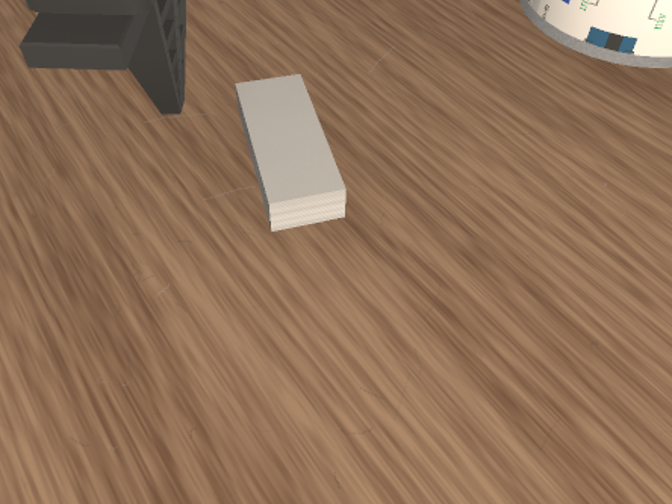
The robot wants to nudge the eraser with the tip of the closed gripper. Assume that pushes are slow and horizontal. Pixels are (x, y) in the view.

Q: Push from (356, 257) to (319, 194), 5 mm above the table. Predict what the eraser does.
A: It slides along with almost no turn.
